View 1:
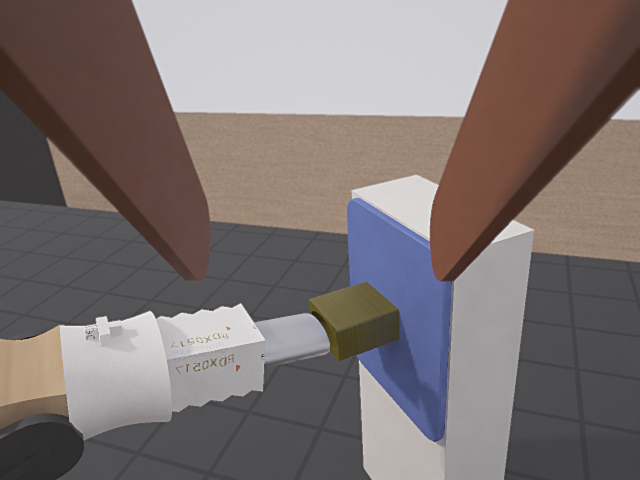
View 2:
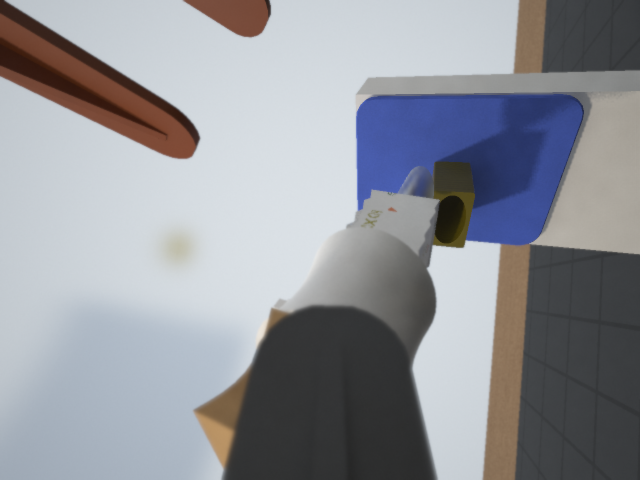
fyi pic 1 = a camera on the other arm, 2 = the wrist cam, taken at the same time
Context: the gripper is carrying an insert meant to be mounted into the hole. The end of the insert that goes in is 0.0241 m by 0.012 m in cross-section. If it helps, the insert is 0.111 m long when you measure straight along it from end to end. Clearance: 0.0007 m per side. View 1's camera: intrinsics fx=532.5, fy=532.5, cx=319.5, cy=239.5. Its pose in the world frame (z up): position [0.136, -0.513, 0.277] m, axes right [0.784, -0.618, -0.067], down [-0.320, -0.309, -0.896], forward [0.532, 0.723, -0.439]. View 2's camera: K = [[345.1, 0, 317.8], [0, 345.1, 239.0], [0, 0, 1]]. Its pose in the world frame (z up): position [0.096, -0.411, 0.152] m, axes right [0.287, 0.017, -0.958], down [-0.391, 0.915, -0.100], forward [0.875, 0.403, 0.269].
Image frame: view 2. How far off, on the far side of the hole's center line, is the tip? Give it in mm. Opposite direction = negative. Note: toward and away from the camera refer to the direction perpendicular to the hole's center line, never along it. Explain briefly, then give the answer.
View 2: tip at (418, 193), hole at (449, 220)
View 1: tip at (316, 332), hole at (323, 329)
Let g be the gap along the axis, d the offset away from view 2's camera, and s the offset to the right in view 2
s ≈ -12.5 mm
In view 2 it looks -11.4 mm out along the axis: 0.54 g + 0.84 d + 0.06 s = -11.4
In view 1 it looks 2.8 mm out along the axis: 0.95 g + 0.27 d + 0.17 s = 2.8
Solving: g = 10.8 mm, d = -19.6 mm
Answer: -19.6
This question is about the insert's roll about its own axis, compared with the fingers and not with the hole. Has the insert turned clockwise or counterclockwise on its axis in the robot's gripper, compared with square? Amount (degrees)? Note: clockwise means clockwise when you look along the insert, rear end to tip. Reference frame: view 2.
counterclockwise, 3°
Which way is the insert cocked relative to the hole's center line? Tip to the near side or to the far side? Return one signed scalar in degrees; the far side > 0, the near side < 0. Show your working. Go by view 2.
Tip at (418, 193)
50 mm back along its center line: (381, 269)
If it were straight, that would be at (409, 276)
The difference has a component of 3.7 px to the near side
At about 2.61 px/mm, that's 3.7 / 2.61 = 1.4 mm
Its rear end leans asin(1.4 / 50) = 2° that way, so its tip points to the far side
Answer: 2
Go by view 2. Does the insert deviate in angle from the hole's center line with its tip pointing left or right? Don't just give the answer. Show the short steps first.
Tip at (418, 193)
50 mm back along its center line: (381, 269)
If it were straight, that would be at (409, 276)
The difference has a component of 27.7 px left
At about 3.52 px/mm, that's 27.7 / 3.52 = 7.9 mm
Its rear end leans asin(7.9 / 50) = 9° that way, so its tip points right
Answer: right
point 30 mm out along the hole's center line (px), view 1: (259, 351)
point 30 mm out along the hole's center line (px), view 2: (450, 263)
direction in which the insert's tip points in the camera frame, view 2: [0.43, -0.55, 0.72]
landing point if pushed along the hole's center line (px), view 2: (420, 180)
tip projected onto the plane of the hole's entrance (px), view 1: (341, 324)
